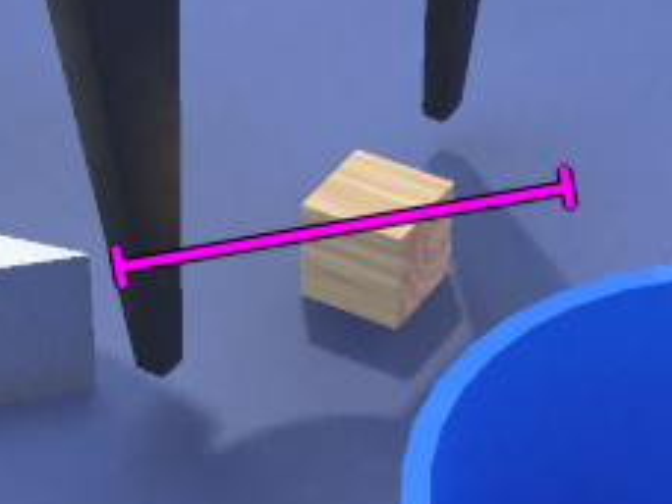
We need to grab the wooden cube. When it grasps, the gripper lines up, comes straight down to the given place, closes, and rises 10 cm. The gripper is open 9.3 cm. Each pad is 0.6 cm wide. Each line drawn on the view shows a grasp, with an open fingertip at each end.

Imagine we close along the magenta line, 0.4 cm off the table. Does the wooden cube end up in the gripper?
No.
